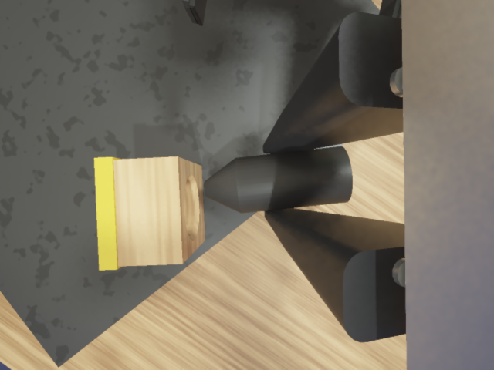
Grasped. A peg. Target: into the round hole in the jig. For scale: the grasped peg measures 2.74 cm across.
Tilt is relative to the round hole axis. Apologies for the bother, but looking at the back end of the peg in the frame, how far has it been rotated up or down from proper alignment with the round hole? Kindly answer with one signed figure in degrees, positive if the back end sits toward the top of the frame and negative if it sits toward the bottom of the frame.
+3.5°
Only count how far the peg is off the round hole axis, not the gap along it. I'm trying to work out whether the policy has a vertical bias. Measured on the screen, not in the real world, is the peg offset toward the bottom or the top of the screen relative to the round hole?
Top
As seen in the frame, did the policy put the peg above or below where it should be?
Above
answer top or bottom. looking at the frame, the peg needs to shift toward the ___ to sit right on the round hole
bottom
